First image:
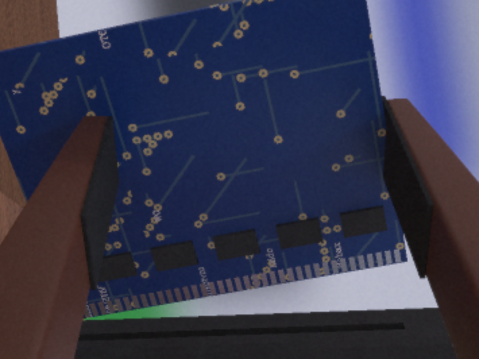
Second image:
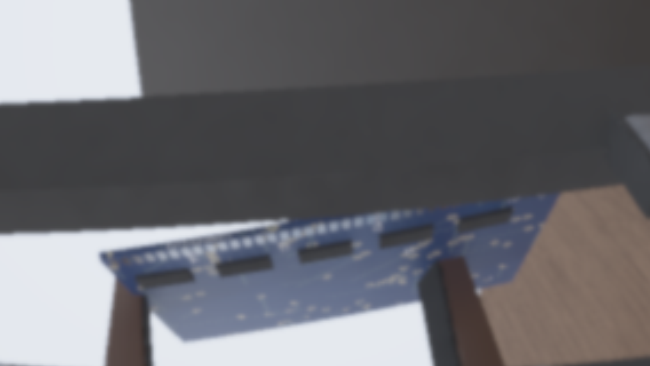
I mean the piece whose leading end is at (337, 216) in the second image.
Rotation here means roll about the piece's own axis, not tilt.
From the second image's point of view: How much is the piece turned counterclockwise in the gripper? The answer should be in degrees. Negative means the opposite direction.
2
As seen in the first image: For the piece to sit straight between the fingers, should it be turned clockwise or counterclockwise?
Counterclockwise
